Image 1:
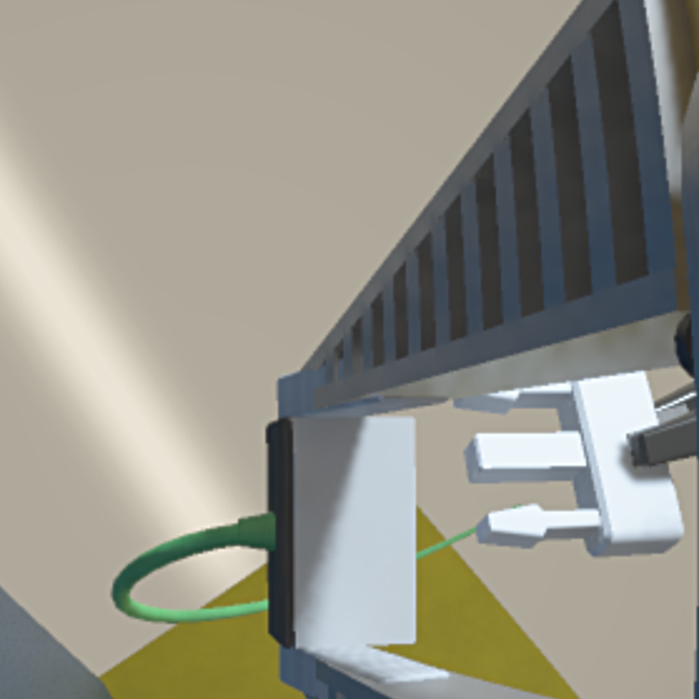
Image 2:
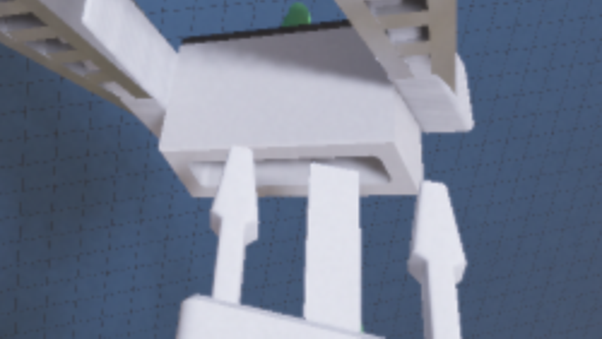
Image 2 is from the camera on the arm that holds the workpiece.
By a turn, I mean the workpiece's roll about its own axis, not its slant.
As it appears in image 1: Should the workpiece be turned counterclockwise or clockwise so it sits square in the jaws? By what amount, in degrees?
clockwise, 27°
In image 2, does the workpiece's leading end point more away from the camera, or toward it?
away
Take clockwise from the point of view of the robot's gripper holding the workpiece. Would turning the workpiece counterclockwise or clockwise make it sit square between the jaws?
counterclockwise
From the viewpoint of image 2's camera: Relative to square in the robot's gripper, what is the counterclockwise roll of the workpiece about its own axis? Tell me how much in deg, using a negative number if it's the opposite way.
-27
